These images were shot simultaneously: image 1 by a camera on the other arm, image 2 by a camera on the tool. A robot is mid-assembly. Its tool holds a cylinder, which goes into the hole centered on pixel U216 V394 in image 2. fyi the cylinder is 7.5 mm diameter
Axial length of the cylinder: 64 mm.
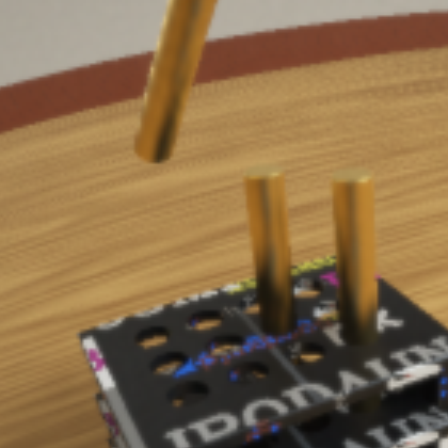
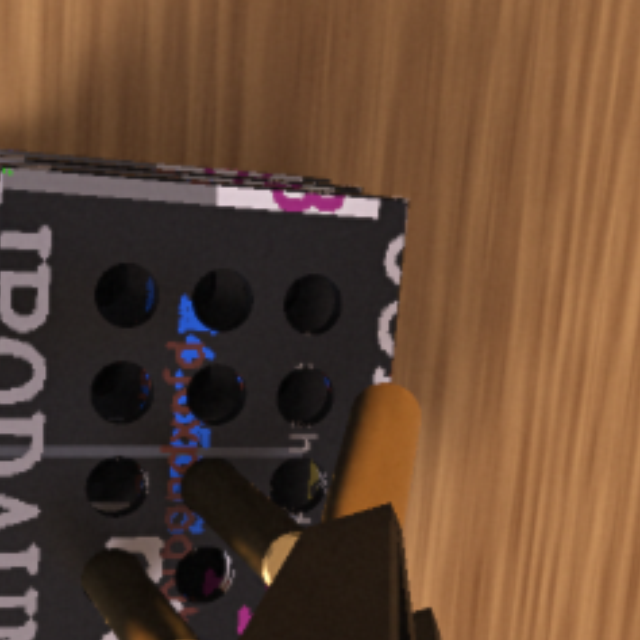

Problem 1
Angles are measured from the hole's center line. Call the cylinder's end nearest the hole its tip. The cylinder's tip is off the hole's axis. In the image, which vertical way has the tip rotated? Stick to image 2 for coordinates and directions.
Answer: Up
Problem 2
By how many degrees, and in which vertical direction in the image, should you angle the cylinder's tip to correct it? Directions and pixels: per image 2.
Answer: 8.9° down
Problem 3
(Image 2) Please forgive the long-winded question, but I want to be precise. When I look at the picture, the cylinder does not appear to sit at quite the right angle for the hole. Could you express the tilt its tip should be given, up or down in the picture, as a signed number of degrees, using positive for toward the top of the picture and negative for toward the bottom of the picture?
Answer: -8.9°
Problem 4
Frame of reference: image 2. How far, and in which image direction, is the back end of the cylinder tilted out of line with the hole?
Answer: 27.1° to the left
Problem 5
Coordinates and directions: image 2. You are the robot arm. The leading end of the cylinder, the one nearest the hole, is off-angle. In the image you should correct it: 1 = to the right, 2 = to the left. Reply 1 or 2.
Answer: 2
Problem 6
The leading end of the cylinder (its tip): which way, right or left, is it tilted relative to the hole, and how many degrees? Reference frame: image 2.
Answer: Right, 27.1°
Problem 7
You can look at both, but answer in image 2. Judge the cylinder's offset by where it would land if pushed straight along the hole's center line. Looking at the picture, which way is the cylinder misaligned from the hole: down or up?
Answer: Up
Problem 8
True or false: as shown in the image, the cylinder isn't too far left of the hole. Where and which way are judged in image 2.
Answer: True
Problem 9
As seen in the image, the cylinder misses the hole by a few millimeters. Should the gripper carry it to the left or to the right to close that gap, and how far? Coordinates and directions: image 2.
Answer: To the left, 7.0 mm
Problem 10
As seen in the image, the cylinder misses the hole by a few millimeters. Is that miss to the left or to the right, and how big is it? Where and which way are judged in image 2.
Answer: To the right, 7.0 mm
